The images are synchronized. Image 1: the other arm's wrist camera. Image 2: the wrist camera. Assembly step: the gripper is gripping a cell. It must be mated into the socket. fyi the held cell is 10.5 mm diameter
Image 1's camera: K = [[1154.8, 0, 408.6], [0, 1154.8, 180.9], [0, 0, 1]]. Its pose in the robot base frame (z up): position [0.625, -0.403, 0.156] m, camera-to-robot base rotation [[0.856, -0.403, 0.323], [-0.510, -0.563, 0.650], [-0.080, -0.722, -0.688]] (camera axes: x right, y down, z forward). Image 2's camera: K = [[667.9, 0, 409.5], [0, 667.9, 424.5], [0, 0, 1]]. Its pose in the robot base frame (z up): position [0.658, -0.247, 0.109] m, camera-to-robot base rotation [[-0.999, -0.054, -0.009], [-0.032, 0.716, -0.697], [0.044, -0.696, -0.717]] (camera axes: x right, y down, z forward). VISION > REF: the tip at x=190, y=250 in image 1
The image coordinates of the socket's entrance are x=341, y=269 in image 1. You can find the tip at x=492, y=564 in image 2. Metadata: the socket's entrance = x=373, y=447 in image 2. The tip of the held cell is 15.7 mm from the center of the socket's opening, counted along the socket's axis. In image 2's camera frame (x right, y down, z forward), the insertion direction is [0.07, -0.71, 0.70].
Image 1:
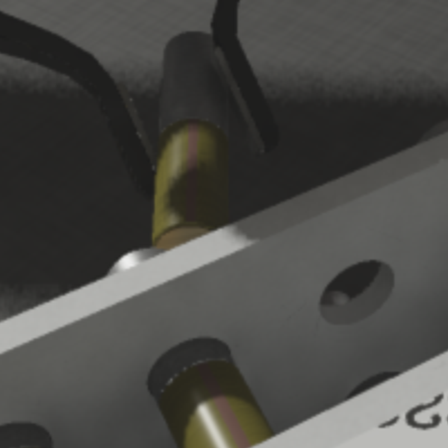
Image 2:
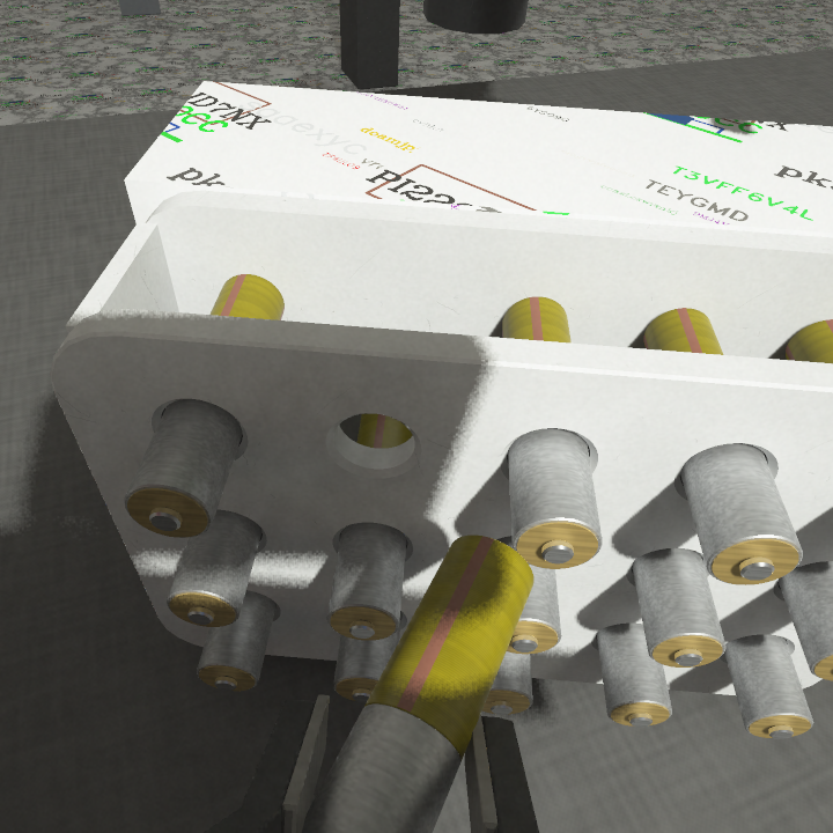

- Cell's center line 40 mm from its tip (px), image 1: x=195, y=70
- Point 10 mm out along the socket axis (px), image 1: x=309, y=224
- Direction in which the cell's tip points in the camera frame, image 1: [0.12, 0.69, -0.71]
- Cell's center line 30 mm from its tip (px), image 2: x=370, y=820
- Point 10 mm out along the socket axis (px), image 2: x=364, y=507
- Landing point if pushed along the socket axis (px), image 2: x=490, y=463
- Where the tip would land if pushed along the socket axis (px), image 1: x=233, y=325
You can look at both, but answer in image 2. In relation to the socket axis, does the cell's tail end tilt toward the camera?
Yes
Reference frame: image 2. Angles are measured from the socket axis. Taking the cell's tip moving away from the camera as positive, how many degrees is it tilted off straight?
2°
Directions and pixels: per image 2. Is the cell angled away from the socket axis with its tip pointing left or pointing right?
Right
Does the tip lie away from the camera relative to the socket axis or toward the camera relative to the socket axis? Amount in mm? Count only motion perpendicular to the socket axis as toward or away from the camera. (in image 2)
Away, 1.7 mm
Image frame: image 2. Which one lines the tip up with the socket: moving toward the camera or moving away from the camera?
Toward
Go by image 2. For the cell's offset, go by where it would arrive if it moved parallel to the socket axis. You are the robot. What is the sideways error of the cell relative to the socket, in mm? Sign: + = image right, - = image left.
+15.7 mm
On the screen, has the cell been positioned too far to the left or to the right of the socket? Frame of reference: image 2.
It has been positioned too far to the right.
